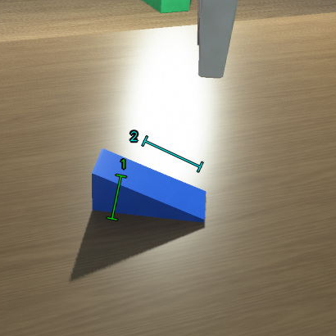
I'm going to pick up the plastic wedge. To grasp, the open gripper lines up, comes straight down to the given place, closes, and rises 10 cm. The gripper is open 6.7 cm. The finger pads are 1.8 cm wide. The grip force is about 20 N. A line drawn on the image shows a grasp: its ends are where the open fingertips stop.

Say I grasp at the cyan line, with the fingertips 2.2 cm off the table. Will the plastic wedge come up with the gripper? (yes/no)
no
